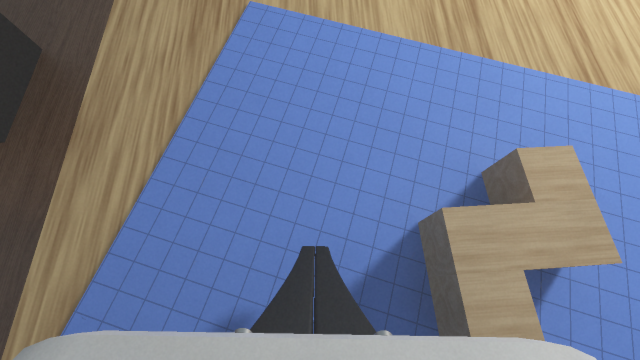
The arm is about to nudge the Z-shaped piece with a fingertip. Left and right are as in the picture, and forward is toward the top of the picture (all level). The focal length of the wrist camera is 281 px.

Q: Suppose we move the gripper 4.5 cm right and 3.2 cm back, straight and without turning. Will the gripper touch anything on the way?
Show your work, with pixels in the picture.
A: Path of the gripper's tip: [315, 250] to [420, 326]
Height above the table: 2.2 cm to 2.2 cm
Nothing is in the way.
Answer: No.
